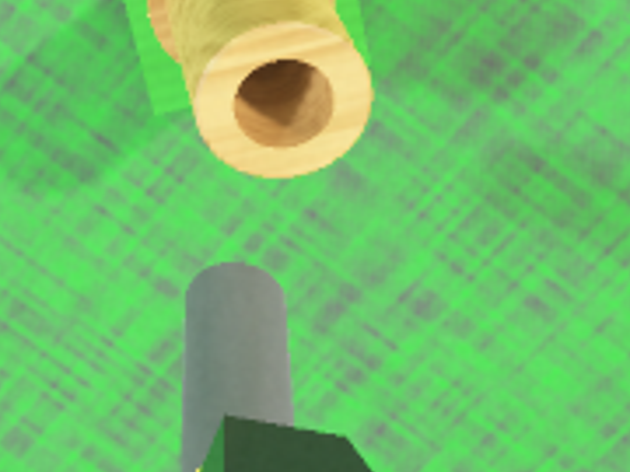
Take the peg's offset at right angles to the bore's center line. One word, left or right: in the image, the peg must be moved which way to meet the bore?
right
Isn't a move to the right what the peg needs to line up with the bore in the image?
Yes
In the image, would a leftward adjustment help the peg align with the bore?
No
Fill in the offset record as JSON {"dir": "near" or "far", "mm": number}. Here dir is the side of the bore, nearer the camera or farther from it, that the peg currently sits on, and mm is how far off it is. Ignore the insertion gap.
{"dir": "far", "mm": 12.6}
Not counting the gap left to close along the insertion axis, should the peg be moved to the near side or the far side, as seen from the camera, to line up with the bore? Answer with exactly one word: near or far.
near
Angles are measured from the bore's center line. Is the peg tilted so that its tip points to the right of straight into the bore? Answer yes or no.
yes
